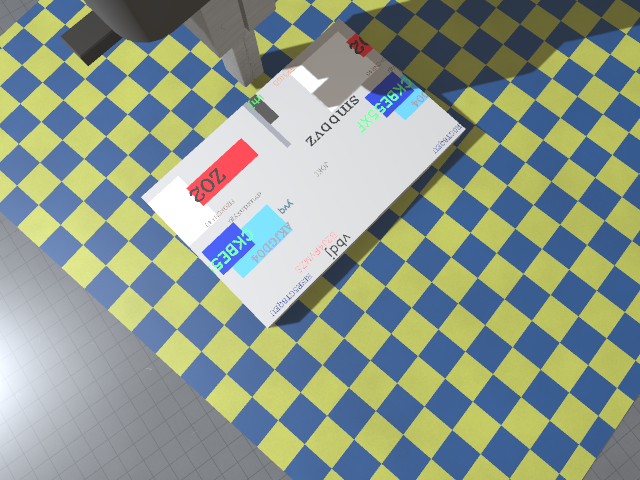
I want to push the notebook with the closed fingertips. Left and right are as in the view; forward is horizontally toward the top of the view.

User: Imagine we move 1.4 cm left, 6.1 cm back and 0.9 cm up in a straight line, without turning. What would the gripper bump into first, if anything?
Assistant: The notebook
